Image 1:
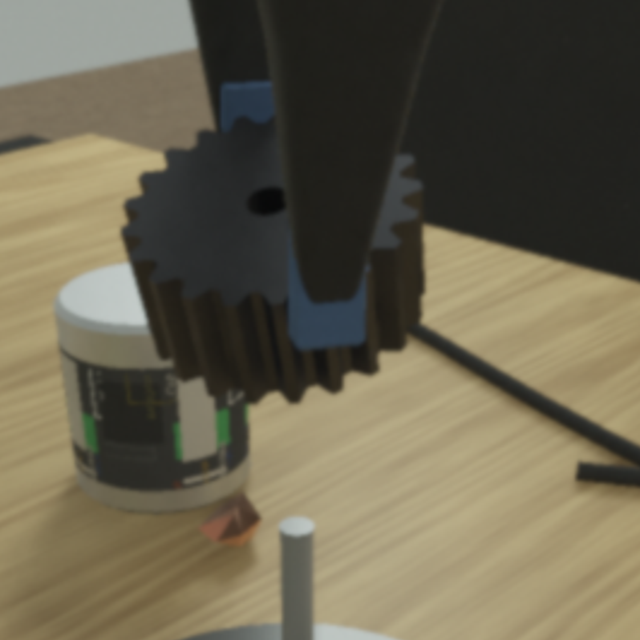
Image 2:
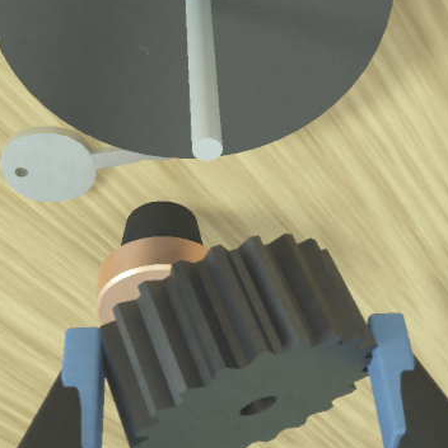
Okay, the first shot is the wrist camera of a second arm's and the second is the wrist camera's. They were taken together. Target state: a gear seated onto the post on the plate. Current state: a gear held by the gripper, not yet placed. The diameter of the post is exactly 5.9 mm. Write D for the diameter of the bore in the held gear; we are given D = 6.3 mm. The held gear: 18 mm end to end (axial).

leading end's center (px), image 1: [285, 303]
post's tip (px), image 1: [296, 525]
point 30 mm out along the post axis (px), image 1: [294, 356]
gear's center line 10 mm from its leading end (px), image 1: [276, 248]
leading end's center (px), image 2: [216, 309]
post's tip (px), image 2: [207, 149]
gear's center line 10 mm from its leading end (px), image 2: [239, 361]
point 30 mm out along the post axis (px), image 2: [214, 266]
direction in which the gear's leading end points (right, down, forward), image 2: [-0.36, -0.80, 0.48]
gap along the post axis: 38.3 mm
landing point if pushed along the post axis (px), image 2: [207, 154]
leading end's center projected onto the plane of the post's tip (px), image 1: [289, 526]
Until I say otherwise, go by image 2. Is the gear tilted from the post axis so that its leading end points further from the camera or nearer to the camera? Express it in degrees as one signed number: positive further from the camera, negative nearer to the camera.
-11.9
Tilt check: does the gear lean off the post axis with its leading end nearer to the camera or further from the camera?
nearer
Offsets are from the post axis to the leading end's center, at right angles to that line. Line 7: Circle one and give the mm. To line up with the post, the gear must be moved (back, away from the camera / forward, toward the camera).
Forward, toward the camera, 1.3 mm
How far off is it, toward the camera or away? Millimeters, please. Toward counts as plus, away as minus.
-1.3 mm
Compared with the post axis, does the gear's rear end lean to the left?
no
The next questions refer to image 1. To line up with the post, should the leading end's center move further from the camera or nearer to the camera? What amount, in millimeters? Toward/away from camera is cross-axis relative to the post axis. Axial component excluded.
0.2 mm further
